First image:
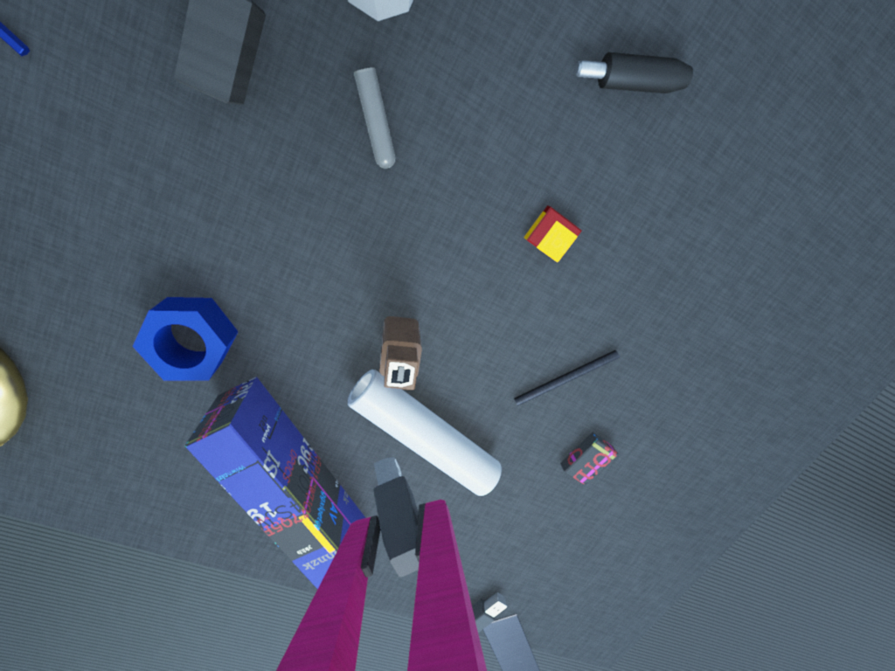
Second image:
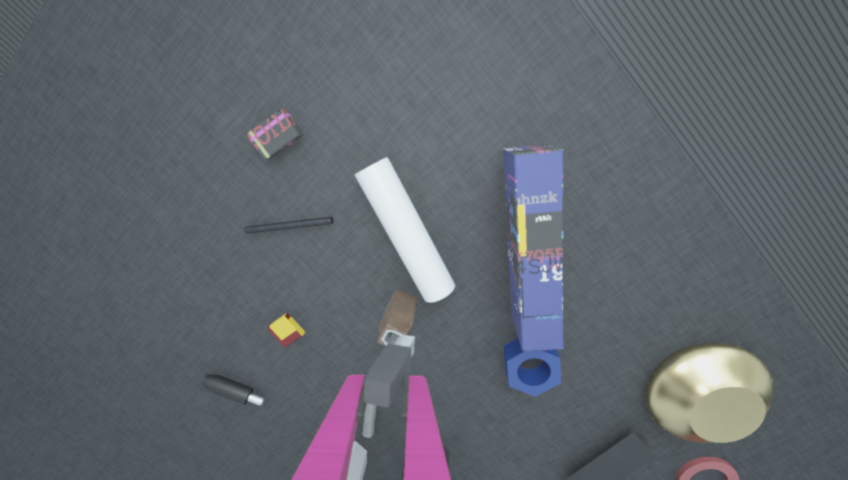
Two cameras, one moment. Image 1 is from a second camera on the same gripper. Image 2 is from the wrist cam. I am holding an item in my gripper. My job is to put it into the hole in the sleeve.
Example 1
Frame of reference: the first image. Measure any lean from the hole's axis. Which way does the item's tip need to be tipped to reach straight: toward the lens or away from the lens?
Away from the lens, by 4°.
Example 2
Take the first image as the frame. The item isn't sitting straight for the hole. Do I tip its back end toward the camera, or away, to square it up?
Toward
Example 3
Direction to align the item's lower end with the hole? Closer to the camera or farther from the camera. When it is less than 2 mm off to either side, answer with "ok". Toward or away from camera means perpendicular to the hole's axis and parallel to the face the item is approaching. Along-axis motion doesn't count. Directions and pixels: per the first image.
Closer
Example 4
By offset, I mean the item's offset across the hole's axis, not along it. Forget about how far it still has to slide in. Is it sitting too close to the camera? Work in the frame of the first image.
No
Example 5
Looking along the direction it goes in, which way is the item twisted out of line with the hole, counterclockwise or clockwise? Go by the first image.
It's twisted 26° counterclockwise out of line.
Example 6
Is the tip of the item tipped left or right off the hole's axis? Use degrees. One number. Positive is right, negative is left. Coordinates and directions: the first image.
-10
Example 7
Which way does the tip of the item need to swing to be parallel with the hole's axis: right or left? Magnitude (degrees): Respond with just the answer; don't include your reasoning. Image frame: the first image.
Right, 10°
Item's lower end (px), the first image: (387, 466)
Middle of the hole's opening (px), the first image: (401, 375)
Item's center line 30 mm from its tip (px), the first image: (403, 535)
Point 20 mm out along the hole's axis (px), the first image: (401, 402)
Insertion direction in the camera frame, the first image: [-0.10, -0.41, 0.91]
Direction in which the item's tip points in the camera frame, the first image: [-0.27, -0.46, 0.85]
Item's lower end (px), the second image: (406, 343)
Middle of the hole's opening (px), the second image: (391, 338)
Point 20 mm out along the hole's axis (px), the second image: (385, 361)
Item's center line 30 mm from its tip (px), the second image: (385, 379)
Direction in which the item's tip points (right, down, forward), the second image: [0.22, -0.18, 0.96]
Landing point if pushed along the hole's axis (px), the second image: (413, 311)
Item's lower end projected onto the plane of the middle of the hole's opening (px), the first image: (388, 418)
